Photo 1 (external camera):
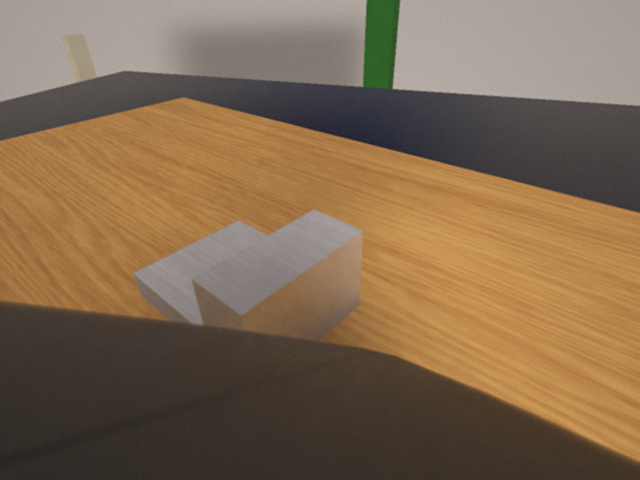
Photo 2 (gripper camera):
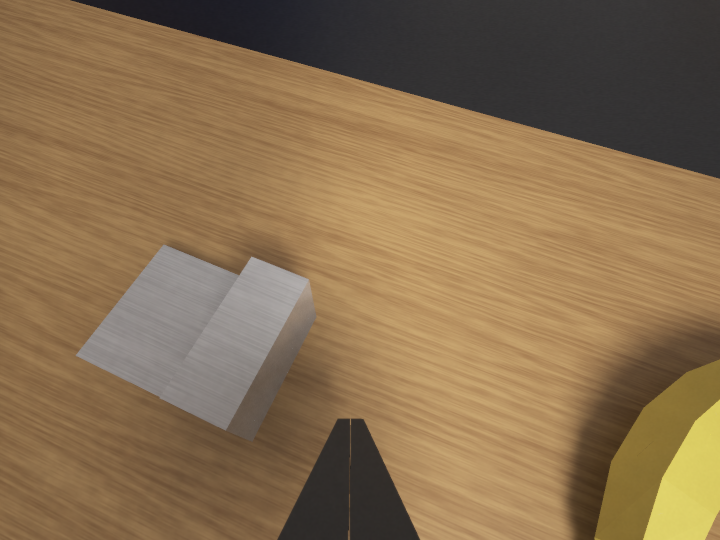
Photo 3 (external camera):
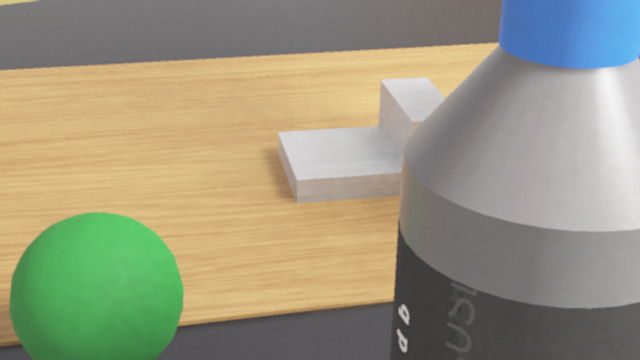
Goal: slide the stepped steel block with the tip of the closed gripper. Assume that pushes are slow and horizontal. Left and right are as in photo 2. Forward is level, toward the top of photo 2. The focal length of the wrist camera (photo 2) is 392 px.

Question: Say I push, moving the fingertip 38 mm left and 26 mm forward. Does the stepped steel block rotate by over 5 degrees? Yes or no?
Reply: No
